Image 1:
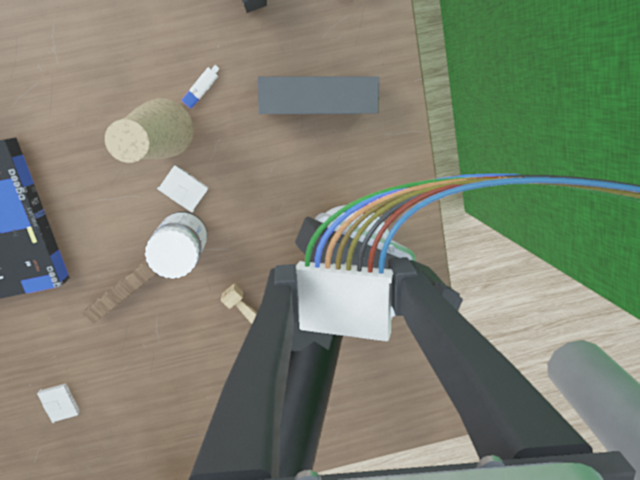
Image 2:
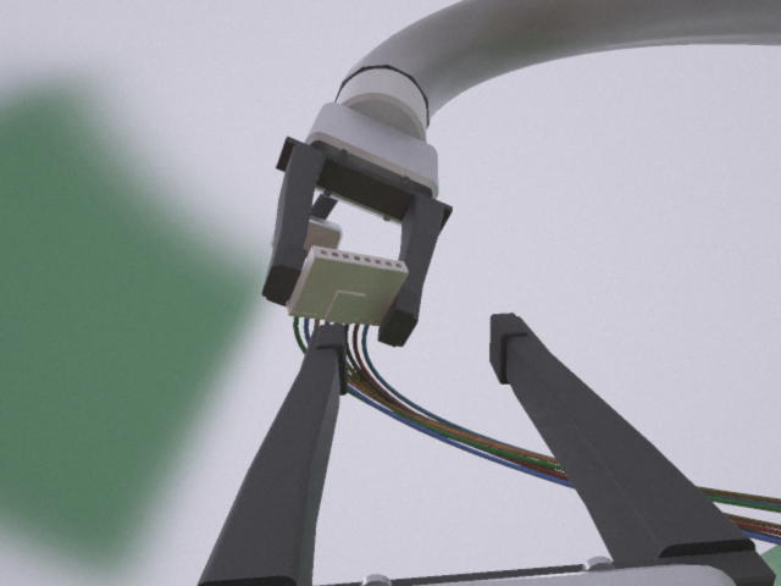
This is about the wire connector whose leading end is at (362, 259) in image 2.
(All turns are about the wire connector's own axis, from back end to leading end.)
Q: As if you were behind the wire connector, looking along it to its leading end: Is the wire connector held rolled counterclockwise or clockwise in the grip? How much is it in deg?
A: 21° clockwise
